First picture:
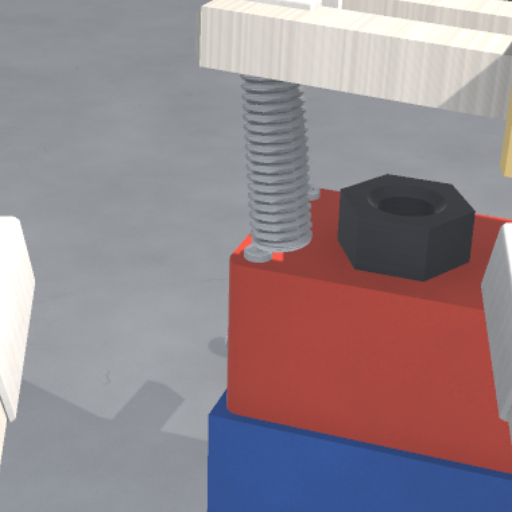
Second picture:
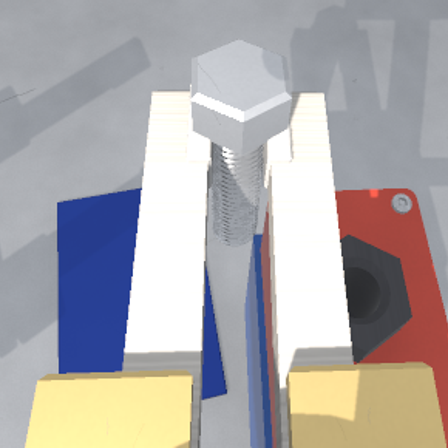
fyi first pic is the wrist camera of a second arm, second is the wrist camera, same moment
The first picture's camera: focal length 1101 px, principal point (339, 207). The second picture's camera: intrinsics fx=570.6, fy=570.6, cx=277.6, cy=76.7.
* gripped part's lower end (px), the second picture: (234, 226)
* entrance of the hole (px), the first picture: (407, 200)
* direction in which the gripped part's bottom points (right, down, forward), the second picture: [-0.07, 0.68, 0.73]
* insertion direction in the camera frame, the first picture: [-0.06, 0.91, 0.40]
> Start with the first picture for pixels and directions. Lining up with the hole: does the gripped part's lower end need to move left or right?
right
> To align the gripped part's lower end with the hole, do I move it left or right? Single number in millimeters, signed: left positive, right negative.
-24.6
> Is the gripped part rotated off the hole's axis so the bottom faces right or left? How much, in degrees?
5° right
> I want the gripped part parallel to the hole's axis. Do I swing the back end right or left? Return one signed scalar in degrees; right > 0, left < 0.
5
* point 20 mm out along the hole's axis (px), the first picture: (415, 110)
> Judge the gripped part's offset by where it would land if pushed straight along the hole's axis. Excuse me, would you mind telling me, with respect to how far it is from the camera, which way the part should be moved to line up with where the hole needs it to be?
Farther from the camera
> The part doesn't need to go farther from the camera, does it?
Yes, it does.
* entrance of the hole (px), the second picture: (357, 289)
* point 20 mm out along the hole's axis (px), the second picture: (374, 261)
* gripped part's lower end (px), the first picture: (281, 240)
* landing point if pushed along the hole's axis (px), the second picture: (234, 227)
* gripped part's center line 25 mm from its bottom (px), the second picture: (236, 174)
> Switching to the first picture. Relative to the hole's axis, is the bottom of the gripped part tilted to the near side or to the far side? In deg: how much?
1° to the near side
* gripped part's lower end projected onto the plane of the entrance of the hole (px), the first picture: (281, 243)
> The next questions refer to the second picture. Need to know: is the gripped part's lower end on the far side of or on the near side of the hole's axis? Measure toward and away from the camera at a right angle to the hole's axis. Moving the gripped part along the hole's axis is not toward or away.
far side
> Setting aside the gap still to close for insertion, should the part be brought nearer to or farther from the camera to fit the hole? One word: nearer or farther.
nearer
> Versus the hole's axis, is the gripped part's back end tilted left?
yes
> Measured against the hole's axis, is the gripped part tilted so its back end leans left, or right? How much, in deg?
2° left
